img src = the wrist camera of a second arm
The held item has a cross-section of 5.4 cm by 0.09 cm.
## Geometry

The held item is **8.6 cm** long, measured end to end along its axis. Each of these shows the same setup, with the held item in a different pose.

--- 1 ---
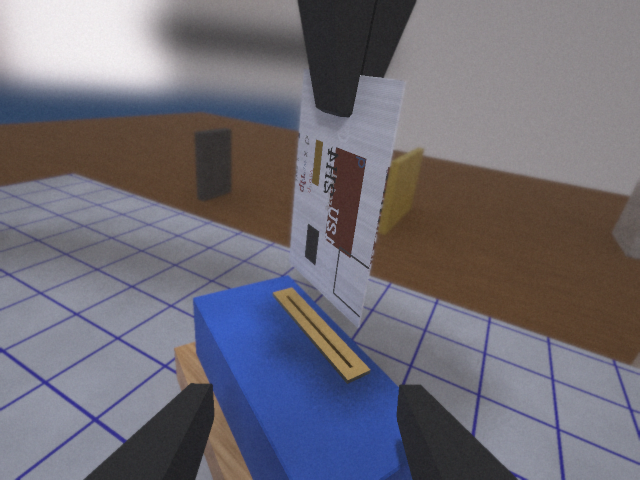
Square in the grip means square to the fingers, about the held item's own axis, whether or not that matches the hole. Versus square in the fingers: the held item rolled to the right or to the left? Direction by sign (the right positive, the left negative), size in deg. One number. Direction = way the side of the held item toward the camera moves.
0.0

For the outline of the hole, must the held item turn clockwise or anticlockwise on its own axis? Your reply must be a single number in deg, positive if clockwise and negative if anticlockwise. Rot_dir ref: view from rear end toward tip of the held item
0.0

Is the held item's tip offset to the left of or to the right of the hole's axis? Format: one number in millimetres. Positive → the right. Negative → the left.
0.0

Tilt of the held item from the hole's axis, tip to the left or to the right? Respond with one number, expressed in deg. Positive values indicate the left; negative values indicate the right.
0.0

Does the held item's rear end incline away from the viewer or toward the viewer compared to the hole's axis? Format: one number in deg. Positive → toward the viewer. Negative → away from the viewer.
0.0

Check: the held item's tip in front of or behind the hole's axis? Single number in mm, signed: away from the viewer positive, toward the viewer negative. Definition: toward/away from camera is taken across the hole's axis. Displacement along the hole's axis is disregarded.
0.0
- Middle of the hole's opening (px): (315, 326)
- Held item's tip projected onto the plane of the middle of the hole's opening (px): (315, 326)

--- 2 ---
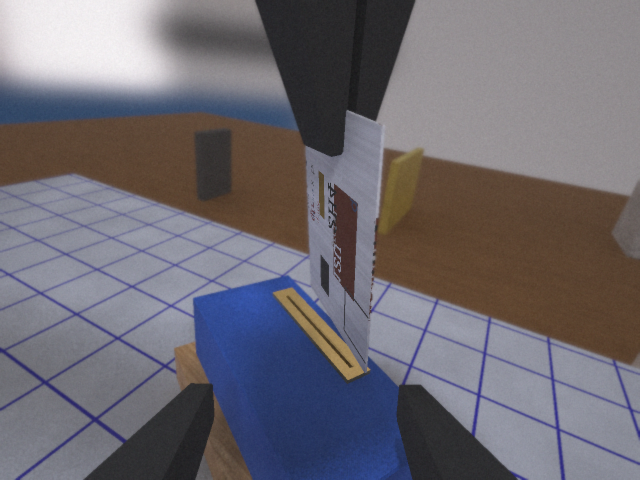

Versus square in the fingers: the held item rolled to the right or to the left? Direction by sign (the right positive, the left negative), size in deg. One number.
-10.9

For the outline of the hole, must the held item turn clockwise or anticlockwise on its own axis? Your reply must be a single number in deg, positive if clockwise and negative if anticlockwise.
-10.9

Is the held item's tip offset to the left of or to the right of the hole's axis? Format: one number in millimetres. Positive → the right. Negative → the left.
8.2

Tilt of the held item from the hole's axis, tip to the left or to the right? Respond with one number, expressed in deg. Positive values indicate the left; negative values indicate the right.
-6.4

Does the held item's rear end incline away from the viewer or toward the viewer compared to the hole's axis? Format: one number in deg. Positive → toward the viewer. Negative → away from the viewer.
5.8

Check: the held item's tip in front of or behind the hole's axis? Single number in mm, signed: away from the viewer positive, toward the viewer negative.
-10.5
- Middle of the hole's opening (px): (315, 326)
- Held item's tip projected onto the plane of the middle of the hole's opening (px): (331, 344)
